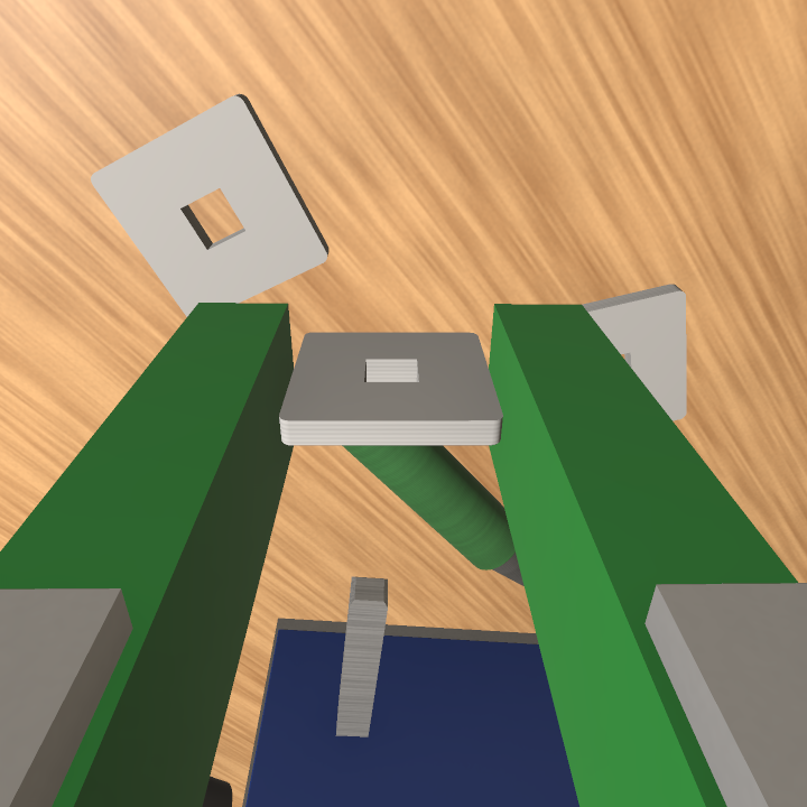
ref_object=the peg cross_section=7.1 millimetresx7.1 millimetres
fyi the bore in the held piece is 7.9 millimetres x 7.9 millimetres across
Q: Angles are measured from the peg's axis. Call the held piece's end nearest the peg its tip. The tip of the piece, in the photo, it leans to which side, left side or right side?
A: right

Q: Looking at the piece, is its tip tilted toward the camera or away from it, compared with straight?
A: toward
